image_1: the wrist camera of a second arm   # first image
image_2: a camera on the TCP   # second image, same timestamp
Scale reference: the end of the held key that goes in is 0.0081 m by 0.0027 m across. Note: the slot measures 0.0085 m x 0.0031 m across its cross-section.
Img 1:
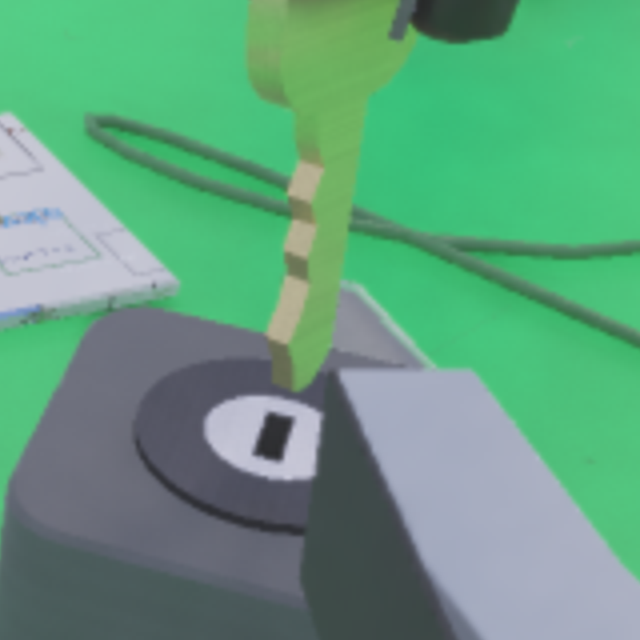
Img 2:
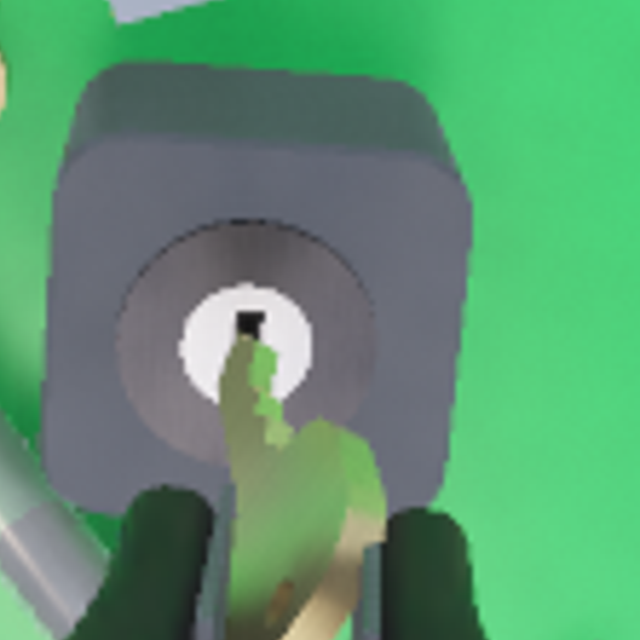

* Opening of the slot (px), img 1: (273, 436)
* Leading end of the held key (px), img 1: (291, 383)
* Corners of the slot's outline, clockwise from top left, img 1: (266, 410), (296, 418), (281, 464), (250, 456)
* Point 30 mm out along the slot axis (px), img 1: (336, 174)
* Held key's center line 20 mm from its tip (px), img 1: (317, 189)
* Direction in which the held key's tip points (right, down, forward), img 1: [-0.01, 0.85, 0.53]
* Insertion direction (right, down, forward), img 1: [-0.06, 0.77, 0.64]
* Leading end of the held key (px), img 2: (244, 346)
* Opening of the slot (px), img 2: (247, 347)
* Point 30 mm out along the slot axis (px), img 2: (251, 464)
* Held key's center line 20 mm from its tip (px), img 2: (265, 445)
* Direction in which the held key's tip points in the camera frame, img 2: [-0.13, -0.35, 0.93]
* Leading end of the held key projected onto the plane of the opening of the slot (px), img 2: (244, 315)
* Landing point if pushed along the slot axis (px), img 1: (273, 458)

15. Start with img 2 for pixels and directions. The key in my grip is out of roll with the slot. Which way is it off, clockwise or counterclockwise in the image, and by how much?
Clockwise, by 27°.

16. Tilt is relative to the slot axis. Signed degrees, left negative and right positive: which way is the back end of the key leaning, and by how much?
+5°

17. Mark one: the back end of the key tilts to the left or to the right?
right

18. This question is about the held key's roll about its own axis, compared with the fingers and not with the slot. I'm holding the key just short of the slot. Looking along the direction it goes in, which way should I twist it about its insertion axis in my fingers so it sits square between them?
Counterclockwise

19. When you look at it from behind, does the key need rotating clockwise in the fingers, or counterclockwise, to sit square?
counterclockwise

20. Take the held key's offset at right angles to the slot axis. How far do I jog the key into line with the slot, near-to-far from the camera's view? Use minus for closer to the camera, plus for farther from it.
+4 mm

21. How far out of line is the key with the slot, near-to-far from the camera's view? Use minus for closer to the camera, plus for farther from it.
-4 mm

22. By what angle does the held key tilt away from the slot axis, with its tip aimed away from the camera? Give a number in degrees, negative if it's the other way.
-7

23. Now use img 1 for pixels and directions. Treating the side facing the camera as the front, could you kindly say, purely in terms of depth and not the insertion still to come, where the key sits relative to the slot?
In front of it
